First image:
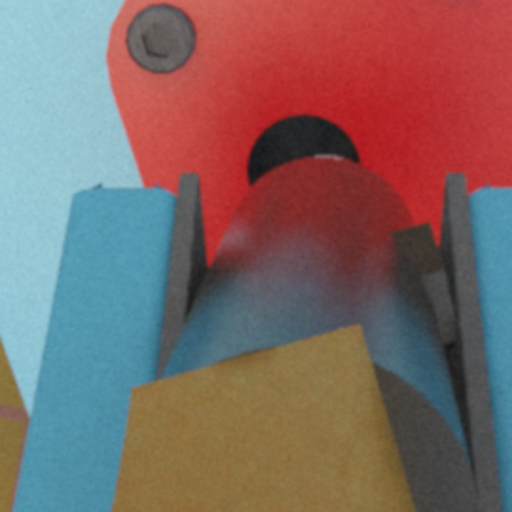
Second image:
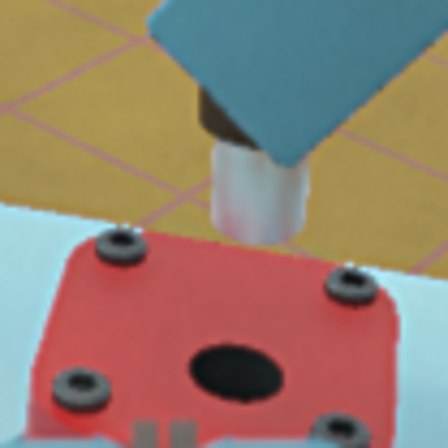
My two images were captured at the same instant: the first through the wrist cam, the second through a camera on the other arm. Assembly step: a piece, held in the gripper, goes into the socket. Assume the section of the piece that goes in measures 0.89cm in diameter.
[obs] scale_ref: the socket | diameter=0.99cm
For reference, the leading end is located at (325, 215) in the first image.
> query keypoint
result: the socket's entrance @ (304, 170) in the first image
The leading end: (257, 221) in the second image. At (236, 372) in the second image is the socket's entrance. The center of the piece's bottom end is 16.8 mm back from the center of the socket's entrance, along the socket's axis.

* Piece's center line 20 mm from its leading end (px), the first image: (318, 290)
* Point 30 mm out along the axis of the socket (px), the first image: (302, 294)
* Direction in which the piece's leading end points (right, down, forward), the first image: [0.02, -0.10, 0.99]
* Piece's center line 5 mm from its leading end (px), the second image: (260, 176)
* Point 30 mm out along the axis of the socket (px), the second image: (283, 110)
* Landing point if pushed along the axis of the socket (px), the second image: (232, 360)
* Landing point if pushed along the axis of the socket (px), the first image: (322, 157)
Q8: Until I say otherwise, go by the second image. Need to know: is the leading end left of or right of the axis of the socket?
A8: Left
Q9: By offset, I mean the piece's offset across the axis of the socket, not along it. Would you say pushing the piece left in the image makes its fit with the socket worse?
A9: Yes
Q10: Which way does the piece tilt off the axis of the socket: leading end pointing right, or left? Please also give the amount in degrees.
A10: Right, 5.1°
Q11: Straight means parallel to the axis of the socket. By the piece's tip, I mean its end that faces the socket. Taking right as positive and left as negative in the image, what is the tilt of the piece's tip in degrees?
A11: 5.1°
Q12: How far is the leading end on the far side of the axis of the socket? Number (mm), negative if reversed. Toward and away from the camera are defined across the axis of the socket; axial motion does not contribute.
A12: 2
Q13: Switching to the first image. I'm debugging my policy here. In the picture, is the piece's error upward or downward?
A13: Upward
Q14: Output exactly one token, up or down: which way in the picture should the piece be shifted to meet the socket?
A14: down
